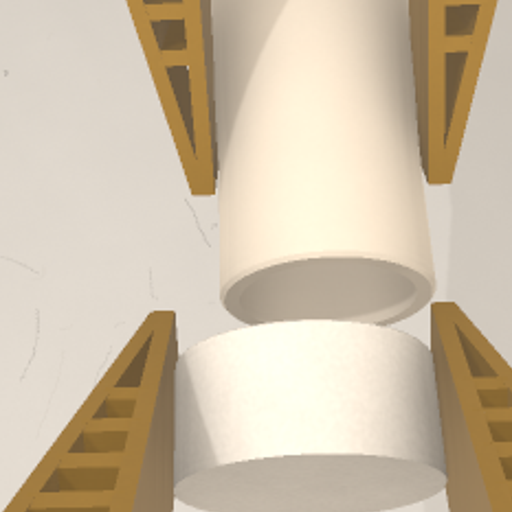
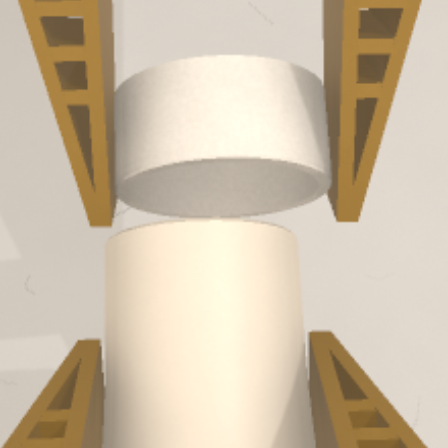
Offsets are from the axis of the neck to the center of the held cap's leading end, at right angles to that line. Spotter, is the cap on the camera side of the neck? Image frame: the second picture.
No
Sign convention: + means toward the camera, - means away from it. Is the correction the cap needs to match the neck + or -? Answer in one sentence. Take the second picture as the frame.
The correction is +.
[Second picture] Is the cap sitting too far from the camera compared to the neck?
Yes
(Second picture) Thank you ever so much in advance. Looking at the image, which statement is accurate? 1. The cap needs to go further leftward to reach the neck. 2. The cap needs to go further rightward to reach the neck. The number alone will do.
1
